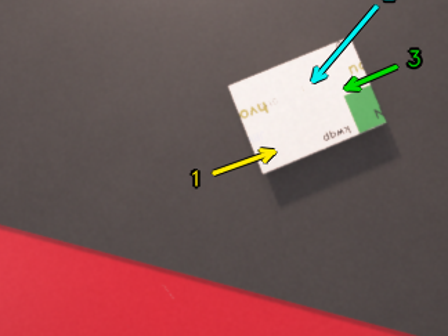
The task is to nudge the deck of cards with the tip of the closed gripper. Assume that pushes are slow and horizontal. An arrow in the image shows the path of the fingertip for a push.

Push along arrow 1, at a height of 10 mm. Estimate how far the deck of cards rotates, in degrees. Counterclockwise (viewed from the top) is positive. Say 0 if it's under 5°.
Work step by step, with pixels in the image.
The push goes from (214, 173) to (273, 151).
In the image, it goes mostly right.
The center of mass is at (307, 105).
The push's line passes below the center of mass.
Pushing right, below the center of mass, turns it counterclockwise.
Answer: 11
